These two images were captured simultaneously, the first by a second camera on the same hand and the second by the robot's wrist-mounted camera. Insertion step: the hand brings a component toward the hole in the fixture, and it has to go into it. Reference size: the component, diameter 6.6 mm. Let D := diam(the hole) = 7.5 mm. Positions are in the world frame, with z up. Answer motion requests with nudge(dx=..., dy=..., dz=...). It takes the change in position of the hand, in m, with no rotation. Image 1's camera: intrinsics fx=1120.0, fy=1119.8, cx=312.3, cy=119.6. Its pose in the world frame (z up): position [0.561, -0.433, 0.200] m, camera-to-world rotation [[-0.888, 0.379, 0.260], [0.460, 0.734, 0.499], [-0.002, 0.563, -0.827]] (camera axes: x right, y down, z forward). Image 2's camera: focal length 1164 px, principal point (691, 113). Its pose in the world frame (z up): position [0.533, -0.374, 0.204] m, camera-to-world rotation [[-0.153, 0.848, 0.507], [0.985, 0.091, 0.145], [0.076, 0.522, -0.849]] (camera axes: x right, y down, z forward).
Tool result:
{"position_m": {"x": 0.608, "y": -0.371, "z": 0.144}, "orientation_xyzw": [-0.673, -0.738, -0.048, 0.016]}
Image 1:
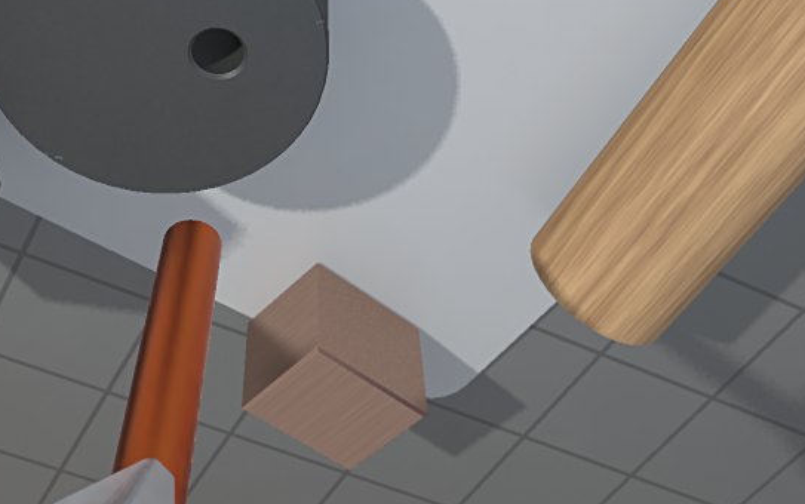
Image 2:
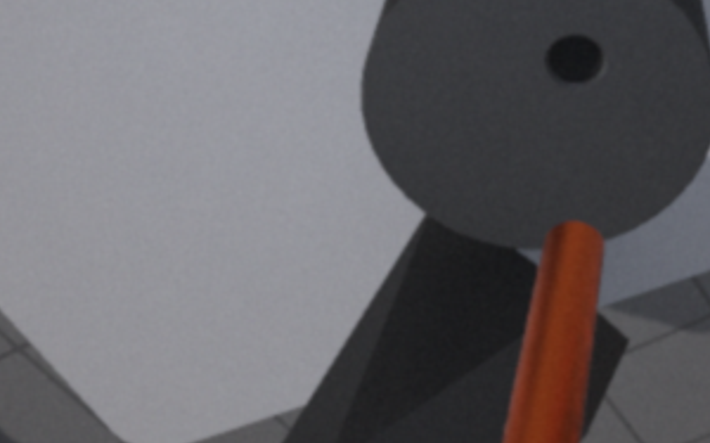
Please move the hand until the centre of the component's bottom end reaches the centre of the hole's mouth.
nudge(dx=0.000, dy=0.000, dz=-0.041)
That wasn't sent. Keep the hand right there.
nudge(dx=0.000, dy=0.000, dz=0.000)
